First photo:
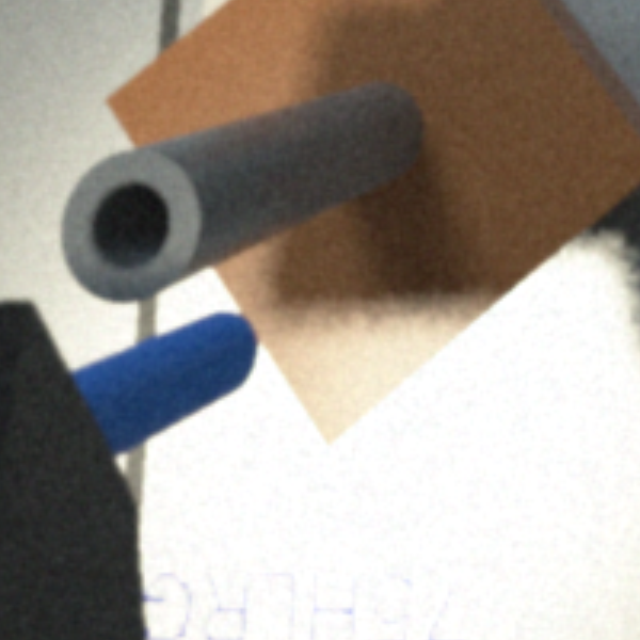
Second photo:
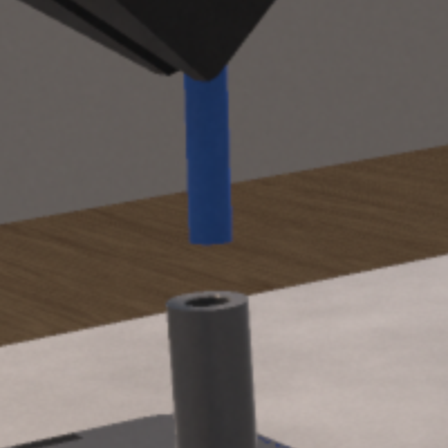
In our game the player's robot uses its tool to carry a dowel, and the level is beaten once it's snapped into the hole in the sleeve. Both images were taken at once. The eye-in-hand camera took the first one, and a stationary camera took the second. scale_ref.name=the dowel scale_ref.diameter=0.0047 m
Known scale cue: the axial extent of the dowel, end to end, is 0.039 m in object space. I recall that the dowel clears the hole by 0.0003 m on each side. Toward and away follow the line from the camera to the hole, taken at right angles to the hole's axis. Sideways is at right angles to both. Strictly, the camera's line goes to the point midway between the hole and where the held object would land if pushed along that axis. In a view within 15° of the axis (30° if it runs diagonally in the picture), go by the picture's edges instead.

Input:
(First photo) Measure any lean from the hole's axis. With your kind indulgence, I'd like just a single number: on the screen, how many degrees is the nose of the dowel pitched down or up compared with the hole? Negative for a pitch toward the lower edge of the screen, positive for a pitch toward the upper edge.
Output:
-3°
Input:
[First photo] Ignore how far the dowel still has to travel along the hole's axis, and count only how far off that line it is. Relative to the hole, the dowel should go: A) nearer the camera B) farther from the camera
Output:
B
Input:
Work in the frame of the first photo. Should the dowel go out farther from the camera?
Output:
Yes
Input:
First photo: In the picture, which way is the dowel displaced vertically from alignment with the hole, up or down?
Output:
Down
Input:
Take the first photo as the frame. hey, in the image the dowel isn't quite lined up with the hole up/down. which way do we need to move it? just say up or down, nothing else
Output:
up
